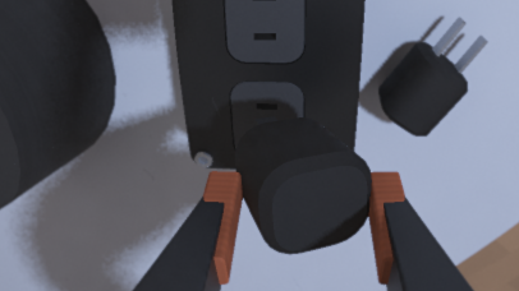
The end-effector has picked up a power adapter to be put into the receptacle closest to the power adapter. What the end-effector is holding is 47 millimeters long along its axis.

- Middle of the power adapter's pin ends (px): (265, 138)

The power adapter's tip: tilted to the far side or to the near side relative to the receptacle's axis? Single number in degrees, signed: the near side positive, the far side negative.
-16
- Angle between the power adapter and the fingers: 24°
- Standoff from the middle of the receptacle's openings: 10.7 mm
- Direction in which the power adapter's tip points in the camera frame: [-0.35, -0.21, 0.91]
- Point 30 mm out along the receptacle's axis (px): (257, 177)
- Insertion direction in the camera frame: [0.02, -0.42, 0.91]
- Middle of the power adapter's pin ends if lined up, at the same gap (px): (264, 140)
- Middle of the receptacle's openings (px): (267, 122)
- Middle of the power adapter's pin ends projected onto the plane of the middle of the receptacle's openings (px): (268, 120)

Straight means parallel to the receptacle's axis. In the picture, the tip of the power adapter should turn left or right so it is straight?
right
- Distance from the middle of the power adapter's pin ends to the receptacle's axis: 0.9 mm
